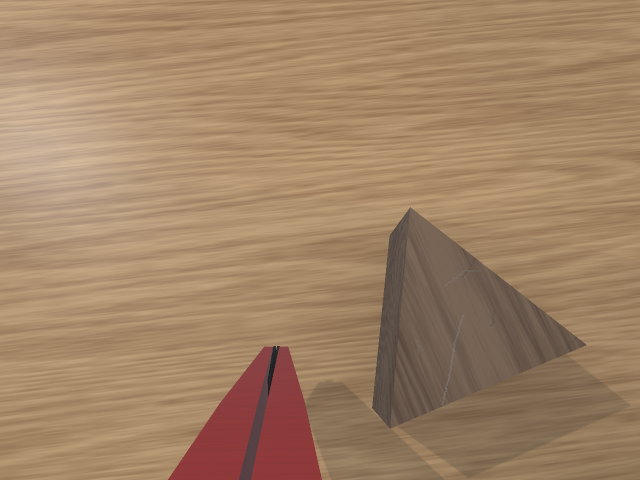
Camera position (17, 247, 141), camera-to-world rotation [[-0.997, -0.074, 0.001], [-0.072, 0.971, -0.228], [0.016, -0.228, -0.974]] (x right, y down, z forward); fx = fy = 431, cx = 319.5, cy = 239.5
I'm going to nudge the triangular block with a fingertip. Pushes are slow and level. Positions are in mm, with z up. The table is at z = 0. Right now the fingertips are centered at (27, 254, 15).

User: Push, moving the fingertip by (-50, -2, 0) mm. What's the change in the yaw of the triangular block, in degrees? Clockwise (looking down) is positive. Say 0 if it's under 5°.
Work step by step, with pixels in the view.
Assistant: The push goes from (277, 364) to (455, 369).
In the view, it goes mostly right.
The center of mass is at (443, 324).
The push's line passes below the center of mass.
Pushing right, below the center of mass, turns it counterclockwise.
Answer: -46
